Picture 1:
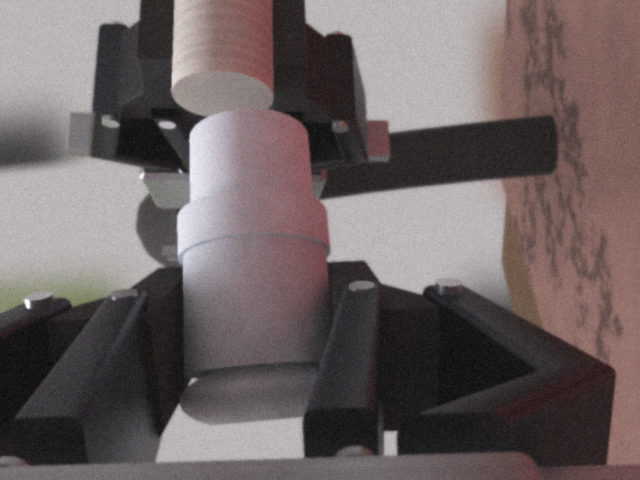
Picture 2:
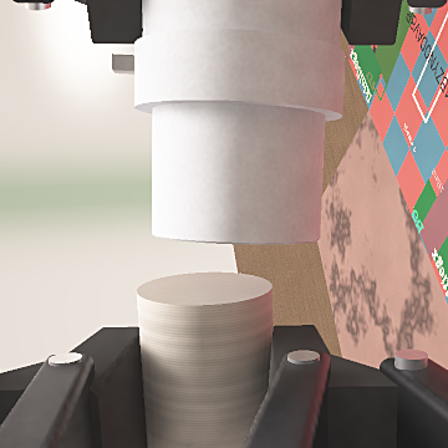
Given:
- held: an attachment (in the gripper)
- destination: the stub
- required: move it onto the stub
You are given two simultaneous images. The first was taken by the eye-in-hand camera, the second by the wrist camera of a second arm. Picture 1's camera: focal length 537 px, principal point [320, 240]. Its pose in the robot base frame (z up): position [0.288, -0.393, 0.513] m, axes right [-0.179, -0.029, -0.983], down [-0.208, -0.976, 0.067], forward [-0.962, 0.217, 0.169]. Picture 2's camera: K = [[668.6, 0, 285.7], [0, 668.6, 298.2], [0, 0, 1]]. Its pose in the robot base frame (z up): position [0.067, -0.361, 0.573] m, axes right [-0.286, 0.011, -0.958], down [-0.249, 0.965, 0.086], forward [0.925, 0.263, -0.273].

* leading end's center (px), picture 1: [249, 139]
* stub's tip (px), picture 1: [223, 97]
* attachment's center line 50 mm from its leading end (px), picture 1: [260, 354]
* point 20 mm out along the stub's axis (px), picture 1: [222, 178]
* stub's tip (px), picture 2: [205, 287]
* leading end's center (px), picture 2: [236, 237]
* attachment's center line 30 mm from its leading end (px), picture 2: [241, 47]
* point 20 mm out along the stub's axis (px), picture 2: [200, 170]
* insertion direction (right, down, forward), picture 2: [0.01, 0.97, 0.26]
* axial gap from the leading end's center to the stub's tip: 9 mm
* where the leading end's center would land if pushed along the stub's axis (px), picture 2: [238, 291]
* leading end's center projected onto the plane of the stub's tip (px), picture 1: [249, 103]

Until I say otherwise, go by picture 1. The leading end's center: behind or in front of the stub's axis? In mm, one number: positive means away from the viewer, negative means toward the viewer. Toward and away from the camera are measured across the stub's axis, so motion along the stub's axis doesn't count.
+3

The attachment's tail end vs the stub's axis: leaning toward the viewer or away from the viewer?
toward

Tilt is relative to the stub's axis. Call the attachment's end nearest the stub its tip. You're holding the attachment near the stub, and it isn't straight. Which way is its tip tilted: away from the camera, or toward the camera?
away

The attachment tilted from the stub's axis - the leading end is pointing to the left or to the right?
left
